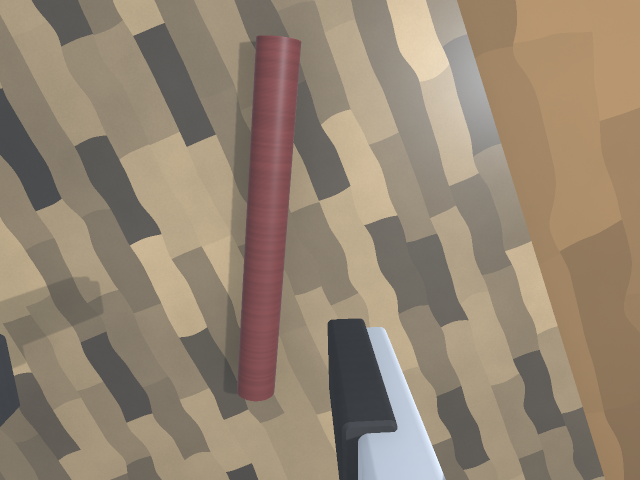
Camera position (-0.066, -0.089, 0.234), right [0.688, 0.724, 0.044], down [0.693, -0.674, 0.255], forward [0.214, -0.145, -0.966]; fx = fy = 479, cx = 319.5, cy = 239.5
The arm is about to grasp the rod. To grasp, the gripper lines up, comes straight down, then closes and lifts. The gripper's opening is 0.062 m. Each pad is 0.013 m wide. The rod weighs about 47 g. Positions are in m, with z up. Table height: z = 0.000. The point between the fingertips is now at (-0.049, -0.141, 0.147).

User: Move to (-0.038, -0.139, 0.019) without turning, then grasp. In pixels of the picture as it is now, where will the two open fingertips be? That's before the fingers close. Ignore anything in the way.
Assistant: (195, 238) and (330, 233)

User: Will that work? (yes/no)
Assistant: no

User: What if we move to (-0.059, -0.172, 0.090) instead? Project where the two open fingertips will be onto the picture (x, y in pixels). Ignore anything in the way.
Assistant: (29, 318) and (226, 309)

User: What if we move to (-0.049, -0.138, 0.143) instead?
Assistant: (35, 351) and (339, 337)

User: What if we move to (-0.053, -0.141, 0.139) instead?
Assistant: (16, 337) and (310, 324)
